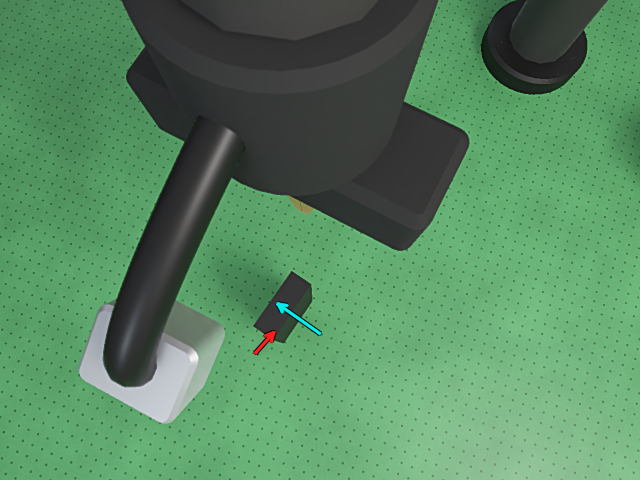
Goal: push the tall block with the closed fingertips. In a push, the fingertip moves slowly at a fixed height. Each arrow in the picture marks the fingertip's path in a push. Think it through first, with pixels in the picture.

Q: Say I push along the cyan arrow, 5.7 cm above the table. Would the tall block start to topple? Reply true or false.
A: Center of mass: (287, 311)
Path: (319, 333) to (278, 304)
The push is 5.7 cm up, and the edge of the base is 0.7 cm past the center of mass.
Tipping takes table friction over about 0.1, and most tables have more.
Answer: true
